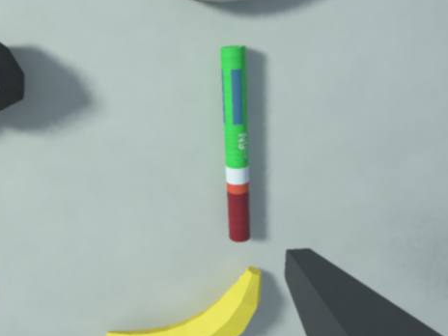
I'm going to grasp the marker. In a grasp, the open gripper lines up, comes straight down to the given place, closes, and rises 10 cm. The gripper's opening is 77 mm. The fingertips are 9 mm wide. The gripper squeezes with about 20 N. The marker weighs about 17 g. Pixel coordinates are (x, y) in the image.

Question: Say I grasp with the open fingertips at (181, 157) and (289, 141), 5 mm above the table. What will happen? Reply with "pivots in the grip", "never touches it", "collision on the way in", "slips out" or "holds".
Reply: holds
